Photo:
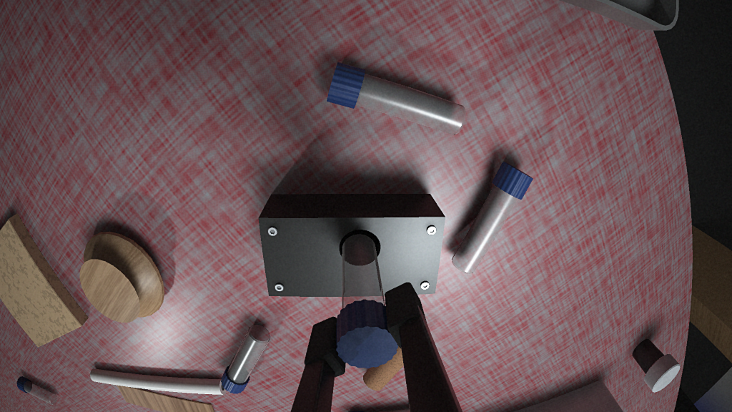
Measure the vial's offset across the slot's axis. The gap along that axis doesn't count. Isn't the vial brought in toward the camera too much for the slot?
Yes
